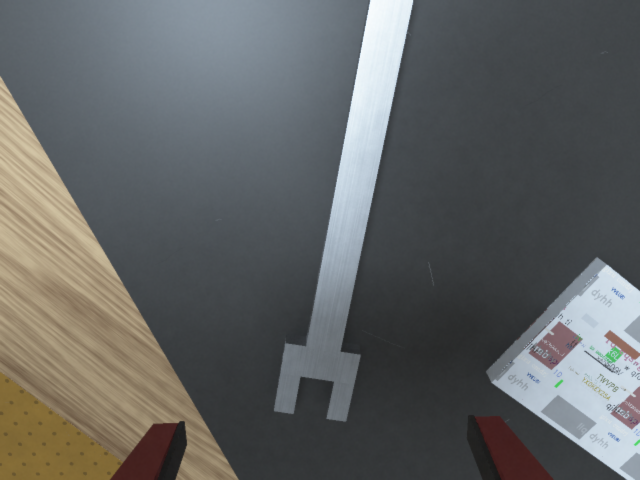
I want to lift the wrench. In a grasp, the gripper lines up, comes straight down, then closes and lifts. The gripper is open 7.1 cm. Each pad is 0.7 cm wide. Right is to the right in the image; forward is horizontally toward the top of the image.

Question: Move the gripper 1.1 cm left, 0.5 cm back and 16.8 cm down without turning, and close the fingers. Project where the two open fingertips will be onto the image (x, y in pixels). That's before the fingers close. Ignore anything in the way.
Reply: (235, 241) and (368, 238)

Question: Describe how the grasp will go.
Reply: It's held firmly, and lifts cleanly.

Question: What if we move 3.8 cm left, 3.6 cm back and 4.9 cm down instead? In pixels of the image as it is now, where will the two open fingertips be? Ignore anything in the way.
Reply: (115, 432) and (316, 427)

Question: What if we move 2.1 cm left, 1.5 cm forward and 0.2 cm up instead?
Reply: (90, 386) and (385, 380)
